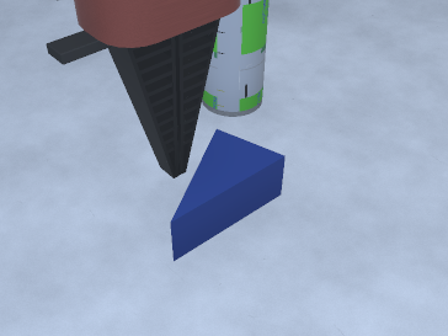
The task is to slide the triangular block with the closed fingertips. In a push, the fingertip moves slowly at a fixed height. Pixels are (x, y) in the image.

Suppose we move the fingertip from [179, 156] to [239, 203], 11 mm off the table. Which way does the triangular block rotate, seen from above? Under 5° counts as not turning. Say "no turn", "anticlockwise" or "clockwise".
clockwise
